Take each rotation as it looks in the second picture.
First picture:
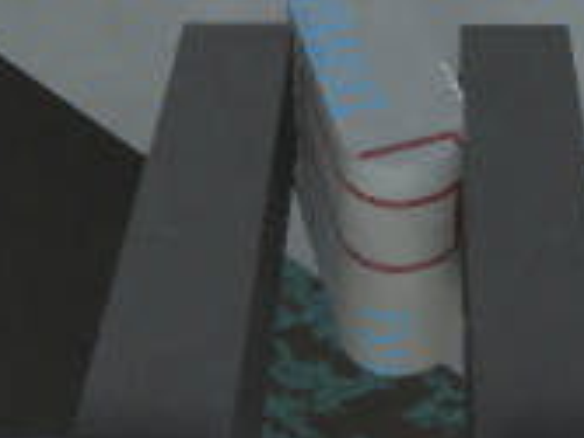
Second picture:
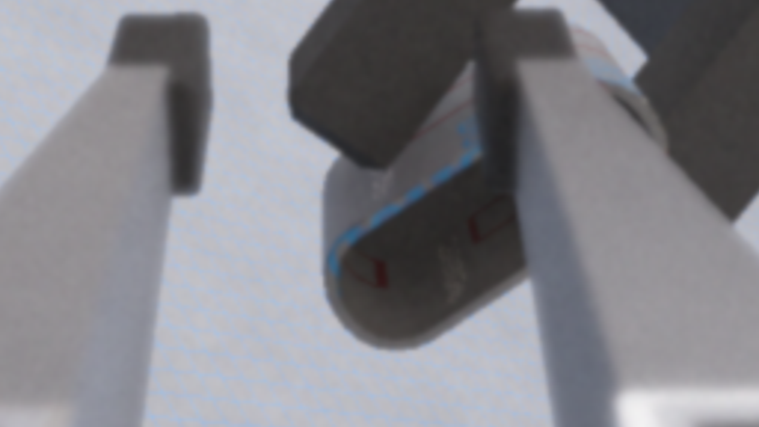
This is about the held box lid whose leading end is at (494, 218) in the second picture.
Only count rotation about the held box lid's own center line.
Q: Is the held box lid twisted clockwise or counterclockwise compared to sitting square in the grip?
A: Clockwise

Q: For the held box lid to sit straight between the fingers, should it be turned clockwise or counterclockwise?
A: Counterclockwise
